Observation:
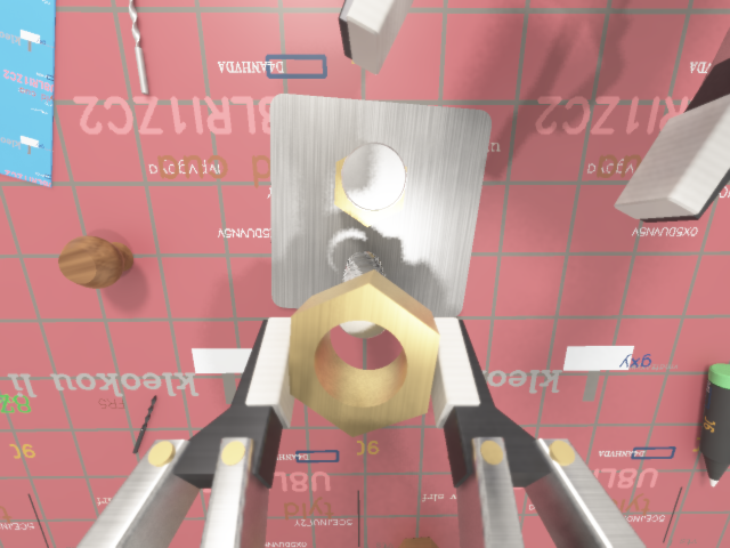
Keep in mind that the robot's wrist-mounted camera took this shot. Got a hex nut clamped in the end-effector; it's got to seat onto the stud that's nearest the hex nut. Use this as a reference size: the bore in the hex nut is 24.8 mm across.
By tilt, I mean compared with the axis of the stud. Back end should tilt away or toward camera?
away

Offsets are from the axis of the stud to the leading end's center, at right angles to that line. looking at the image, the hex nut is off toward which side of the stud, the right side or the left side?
the right side

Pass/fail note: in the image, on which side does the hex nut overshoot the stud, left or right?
Right

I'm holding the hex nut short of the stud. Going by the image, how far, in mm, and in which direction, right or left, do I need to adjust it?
1 mm, left

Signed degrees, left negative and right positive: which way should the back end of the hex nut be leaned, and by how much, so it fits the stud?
+5.8°
